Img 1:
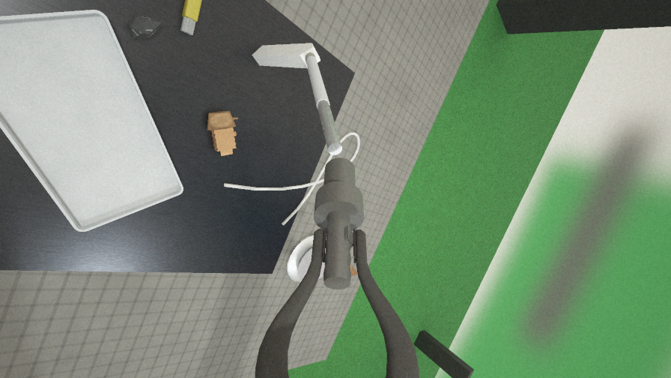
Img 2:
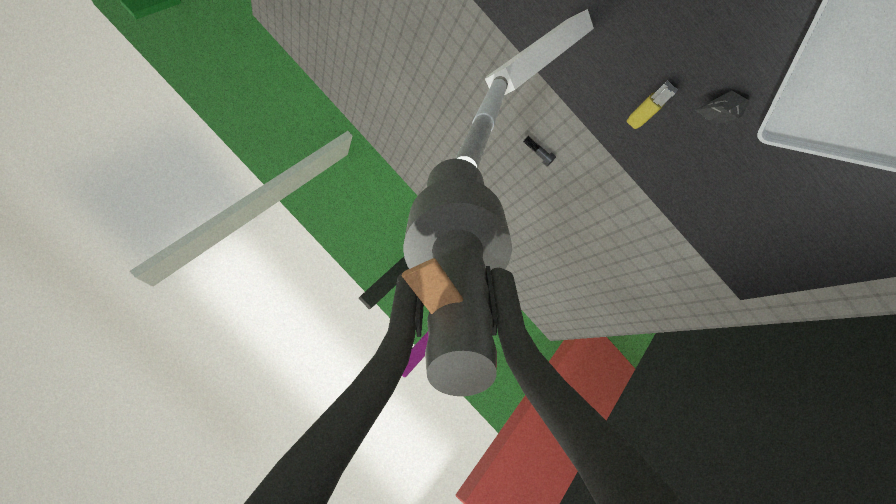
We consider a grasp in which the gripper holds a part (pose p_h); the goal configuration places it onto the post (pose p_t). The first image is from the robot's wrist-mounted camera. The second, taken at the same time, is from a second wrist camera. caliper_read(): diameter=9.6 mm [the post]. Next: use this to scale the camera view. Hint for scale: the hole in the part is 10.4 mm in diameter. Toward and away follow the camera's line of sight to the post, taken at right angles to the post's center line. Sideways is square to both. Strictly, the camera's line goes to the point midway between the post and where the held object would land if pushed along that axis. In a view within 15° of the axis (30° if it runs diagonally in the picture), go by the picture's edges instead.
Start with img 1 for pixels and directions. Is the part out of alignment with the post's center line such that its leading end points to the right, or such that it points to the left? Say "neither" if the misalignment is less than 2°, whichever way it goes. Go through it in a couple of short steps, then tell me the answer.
Leading end at (339, 169)
50 mm back along its center line: (338, 235)
If it were straight, that would be at (357, 234)
The difference has a component of 18.6 px to the left
At about 2.01 px/mm, that's 18.6 / 2.01 = 9.3 mm
Its back end leans asin(9.3 / 50) = 11° that way, so its leading end points to the right
Answer: right
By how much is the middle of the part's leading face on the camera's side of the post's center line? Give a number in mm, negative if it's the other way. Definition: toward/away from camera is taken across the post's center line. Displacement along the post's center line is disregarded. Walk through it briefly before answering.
Img 1: leading end at (339, 169), post at (335, 149)
Img 2: leading end at (455, 185), post at (464, 168)
Let g be the gap along the axis, d the offset away from img 1's camera, and s the offset to the right in img 1
s ≈ -0.4 mm
In img 1 it looks 12.7 mm out along the axis: 0.61 g + 0.79 d = 12.7
In img 2 it looks 6.1 mm out along the axis: 0.4 g - 0.76 d + 0.51 s = 6.1
Solving: g = 18.8 mm, d = 1.6 mm
Answer: -1.6
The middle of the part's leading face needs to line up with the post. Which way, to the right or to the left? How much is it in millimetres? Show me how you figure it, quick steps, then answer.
Leading end at (339, 169), post at (335, 149)
Gap along the axis ≈ 18.8 mm
Pushed straight on, it lands at (335, 151)
Its miss has a component of 0.5 px to the left
Scale that way ≈ 1.51 px/mm
Offset = 0.5 / 1.51 = 0.3 mm
Answer: right, 0.3 mm
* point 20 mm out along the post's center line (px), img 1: (340, 168)
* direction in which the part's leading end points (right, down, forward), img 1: [0.03, -0.70, 0.71]
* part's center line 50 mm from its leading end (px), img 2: (458, 279)
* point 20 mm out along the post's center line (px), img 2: (454, 191)
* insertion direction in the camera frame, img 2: [0.19, -0.55, 0.81]
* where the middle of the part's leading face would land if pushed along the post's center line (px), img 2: (464, 164)
